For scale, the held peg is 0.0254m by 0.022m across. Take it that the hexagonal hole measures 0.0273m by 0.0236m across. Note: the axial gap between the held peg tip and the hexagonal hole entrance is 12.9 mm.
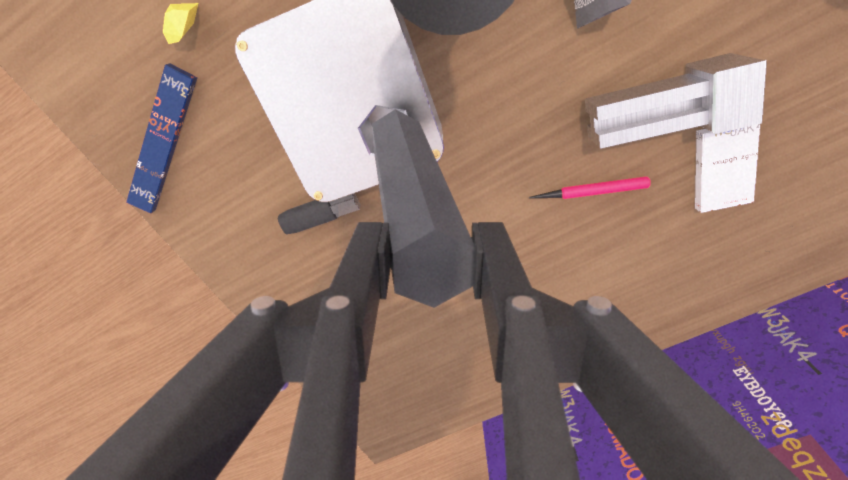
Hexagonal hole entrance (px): (386,133)
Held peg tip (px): (396,135)
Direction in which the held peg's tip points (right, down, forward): [-0.14, -0.50, 0.85]
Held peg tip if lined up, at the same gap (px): (384,140)
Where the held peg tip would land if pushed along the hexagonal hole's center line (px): (397,128)
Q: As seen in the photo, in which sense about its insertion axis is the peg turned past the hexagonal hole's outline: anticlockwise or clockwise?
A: clockwise
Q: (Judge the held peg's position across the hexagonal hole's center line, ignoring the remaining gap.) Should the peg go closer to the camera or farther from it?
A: Farther
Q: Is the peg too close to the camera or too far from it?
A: Too close
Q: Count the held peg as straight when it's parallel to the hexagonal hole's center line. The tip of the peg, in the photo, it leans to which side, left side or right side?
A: left
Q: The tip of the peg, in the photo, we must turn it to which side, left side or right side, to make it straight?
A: right
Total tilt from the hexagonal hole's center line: 9 degrees
